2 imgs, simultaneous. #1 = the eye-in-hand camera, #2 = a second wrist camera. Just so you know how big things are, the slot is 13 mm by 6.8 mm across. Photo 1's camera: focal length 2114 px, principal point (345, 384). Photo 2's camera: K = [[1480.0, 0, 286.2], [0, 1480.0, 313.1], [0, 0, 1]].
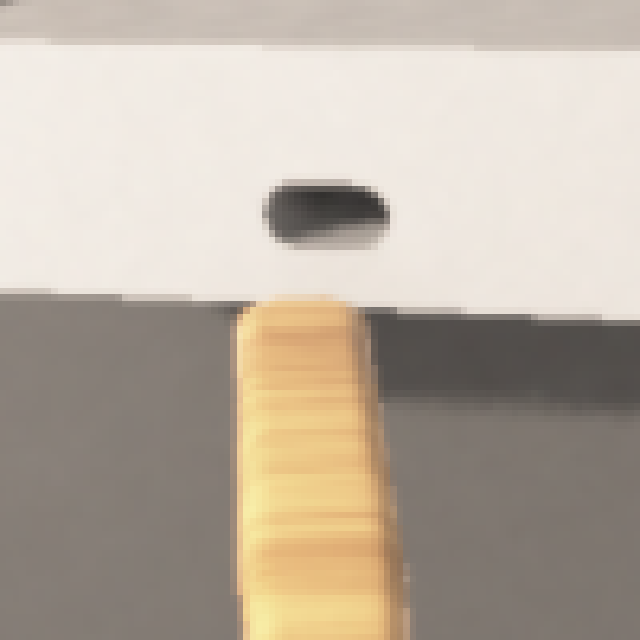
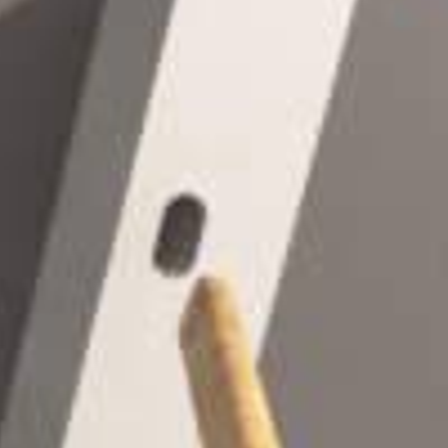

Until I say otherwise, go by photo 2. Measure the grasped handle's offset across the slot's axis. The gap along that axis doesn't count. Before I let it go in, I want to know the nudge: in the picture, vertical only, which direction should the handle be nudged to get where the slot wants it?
Up
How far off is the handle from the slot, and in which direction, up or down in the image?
2.8 mm down
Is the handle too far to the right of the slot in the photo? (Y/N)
N
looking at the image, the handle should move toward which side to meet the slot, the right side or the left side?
the right side
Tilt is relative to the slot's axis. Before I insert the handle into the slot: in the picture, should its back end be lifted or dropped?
Lifted
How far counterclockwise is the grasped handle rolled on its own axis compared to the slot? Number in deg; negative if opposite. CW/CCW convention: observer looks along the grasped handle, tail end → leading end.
-1
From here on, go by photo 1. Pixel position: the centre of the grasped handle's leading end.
(301, 312)
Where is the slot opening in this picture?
(326, 216)
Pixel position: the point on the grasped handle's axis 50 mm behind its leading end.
(324, 589)
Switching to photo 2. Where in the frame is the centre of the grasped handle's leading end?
(200, 296)
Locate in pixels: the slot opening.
(179, 236)
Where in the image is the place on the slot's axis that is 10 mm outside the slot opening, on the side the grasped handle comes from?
(199, 252)
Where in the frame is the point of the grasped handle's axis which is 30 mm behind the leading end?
(234, 432)
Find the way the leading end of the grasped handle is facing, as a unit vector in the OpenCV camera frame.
[-0.18, -0.52, 0.83]
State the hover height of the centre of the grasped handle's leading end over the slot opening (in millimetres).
22.4 mm
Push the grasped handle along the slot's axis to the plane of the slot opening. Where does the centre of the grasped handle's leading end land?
(156, 257)
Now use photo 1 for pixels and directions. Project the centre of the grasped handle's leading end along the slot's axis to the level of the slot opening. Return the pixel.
(363, 243)
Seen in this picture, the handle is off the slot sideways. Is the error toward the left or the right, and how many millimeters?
Toward the right, 3.7 mm
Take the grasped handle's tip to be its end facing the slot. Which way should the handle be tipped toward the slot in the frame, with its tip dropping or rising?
dropping
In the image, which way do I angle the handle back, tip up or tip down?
Tip down
